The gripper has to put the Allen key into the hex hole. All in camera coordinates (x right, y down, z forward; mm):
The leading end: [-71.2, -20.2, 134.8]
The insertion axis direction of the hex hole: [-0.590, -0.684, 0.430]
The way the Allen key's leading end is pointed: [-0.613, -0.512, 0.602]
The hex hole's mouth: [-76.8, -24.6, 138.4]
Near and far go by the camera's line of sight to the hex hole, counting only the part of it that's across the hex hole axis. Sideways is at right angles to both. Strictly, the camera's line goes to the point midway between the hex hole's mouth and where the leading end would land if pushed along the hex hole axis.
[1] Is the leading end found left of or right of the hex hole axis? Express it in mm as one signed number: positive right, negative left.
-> +1.3

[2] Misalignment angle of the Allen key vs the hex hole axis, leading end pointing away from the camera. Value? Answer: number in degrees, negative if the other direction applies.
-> +14

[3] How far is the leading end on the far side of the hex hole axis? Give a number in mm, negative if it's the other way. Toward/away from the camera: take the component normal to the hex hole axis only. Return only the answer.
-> -0.8
